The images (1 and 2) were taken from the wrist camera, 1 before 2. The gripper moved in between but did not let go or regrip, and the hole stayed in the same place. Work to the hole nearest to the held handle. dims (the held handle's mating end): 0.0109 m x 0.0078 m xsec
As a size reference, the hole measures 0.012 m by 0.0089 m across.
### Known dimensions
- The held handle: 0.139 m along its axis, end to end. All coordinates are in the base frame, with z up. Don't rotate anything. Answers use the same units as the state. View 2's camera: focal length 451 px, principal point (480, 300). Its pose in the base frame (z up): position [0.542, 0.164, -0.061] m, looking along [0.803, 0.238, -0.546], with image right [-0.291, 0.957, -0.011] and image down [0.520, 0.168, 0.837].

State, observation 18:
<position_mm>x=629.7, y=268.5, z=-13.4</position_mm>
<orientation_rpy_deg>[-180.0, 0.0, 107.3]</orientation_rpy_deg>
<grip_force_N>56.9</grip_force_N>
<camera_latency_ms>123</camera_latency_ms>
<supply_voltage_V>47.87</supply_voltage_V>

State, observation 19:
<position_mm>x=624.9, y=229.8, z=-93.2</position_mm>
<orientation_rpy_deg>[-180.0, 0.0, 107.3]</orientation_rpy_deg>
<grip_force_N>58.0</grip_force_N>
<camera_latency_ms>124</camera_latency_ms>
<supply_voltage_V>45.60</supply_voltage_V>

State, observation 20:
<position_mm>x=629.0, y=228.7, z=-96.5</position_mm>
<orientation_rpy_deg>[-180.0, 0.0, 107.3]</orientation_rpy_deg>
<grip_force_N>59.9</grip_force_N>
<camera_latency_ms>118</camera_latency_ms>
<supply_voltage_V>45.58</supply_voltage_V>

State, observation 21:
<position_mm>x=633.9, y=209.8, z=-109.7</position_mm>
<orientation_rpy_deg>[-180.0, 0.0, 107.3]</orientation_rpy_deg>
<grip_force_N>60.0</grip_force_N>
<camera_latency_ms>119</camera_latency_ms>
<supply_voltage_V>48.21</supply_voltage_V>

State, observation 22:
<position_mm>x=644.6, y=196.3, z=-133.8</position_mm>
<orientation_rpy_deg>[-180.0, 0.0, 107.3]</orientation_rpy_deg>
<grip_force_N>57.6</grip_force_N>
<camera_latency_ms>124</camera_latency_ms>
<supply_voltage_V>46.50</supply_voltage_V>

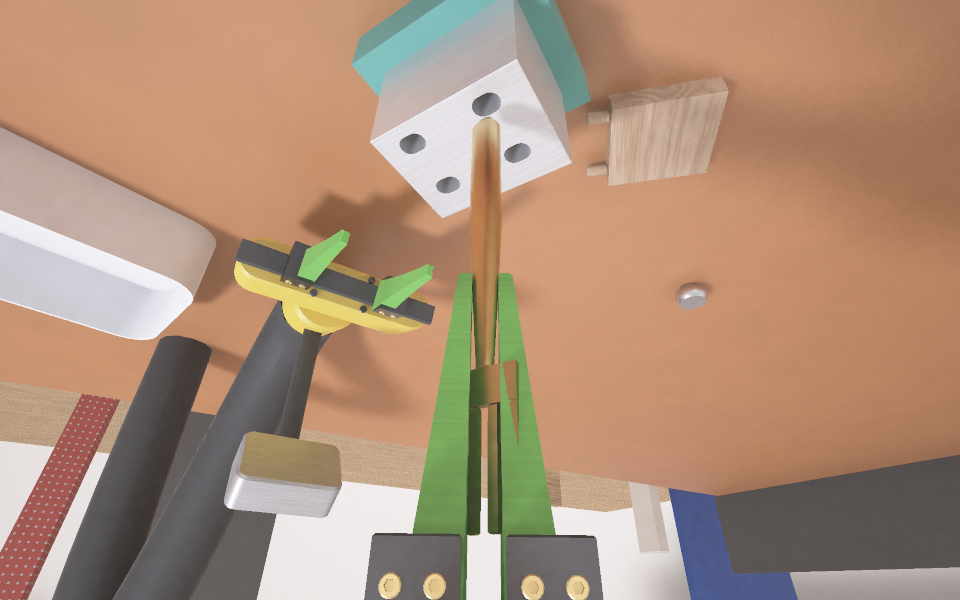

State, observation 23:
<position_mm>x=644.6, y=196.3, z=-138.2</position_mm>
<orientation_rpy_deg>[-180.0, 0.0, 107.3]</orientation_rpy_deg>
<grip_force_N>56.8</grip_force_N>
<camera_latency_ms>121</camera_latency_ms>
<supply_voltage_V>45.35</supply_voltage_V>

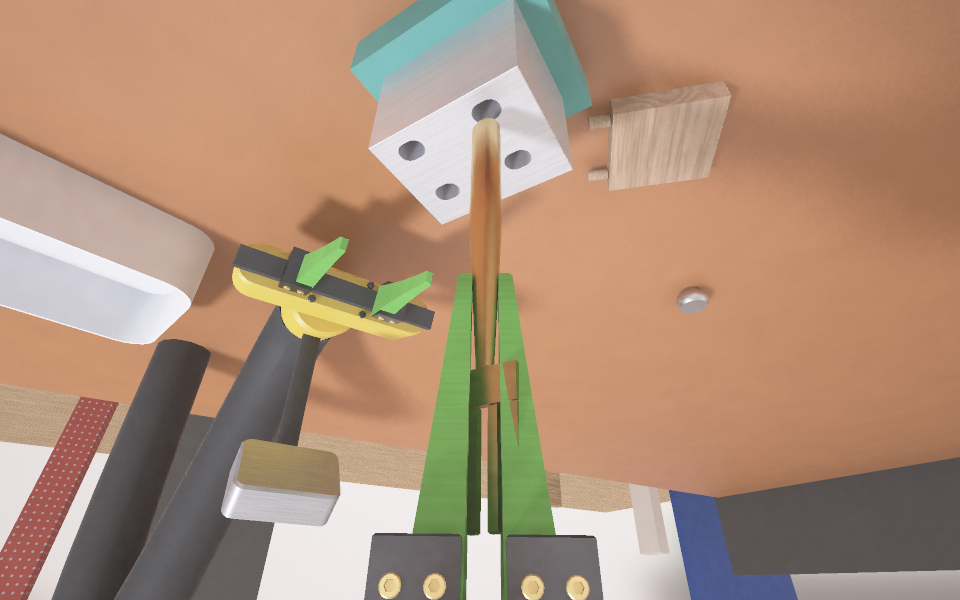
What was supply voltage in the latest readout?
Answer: 45.35 V

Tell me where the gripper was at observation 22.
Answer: x=644.6, y=196.3, z=-133.8

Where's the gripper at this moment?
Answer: x=644.6, y=196.3, z=-138.2
